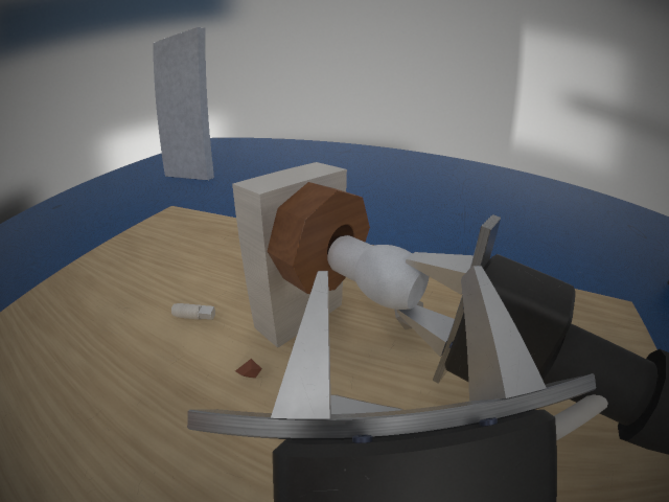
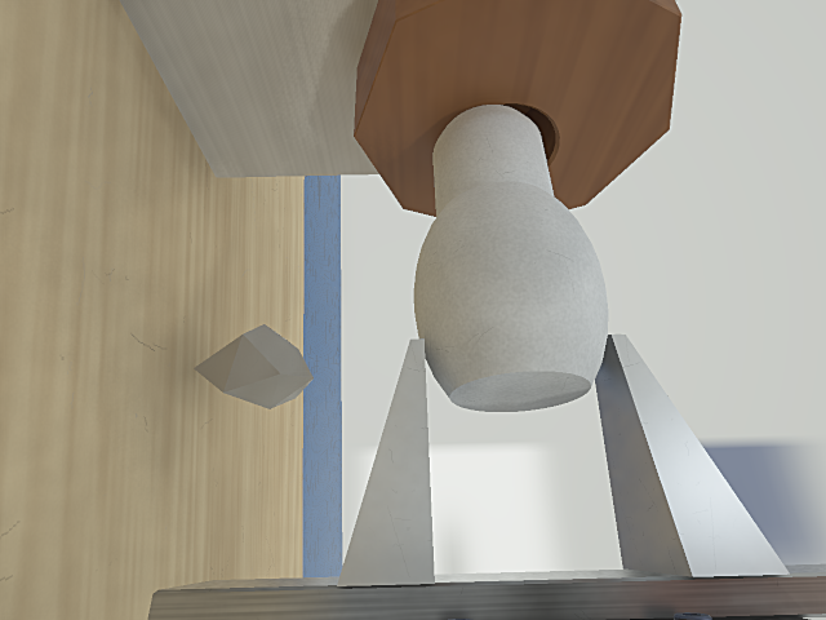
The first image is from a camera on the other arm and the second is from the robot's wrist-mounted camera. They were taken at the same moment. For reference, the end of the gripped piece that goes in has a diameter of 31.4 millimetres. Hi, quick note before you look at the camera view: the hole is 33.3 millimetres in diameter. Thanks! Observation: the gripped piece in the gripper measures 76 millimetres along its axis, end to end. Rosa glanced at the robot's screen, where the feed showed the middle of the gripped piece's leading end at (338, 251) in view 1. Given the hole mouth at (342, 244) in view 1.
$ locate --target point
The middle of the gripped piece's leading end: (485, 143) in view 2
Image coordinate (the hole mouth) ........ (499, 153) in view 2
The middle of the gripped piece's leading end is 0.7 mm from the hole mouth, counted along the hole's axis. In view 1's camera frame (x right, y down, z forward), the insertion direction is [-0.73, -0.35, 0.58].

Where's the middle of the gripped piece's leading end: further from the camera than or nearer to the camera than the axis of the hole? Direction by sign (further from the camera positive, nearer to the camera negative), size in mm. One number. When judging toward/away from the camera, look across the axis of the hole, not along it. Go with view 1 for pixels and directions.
-0.5
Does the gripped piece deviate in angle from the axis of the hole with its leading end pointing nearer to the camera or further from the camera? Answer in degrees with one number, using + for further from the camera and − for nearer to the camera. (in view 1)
0
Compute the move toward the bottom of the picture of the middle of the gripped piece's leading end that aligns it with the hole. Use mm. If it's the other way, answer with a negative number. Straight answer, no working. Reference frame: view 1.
-6.8
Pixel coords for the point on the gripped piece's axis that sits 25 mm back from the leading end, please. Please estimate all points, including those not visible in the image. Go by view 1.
(362, 263)
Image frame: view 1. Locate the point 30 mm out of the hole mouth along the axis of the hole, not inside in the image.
(370, 257)
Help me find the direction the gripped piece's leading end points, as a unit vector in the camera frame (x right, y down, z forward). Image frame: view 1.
[-0.73, -0.35, 0.58]
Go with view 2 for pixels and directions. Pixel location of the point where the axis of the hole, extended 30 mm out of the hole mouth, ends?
(512, 233)
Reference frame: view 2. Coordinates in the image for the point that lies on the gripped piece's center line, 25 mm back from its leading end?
(494, 210)
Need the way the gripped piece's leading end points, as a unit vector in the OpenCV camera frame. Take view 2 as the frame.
[-0.02, -0.89, 0.46]
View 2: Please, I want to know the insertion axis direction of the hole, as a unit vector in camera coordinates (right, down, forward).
[-0.02, -0.89, 0.46]
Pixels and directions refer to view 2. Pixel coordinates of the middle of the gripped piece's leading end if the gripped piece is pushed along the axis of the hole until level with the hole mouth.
(484, 142)
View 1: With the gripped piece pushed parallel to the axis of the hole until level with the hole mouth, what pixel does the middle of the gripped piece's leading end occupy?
(338, 251)
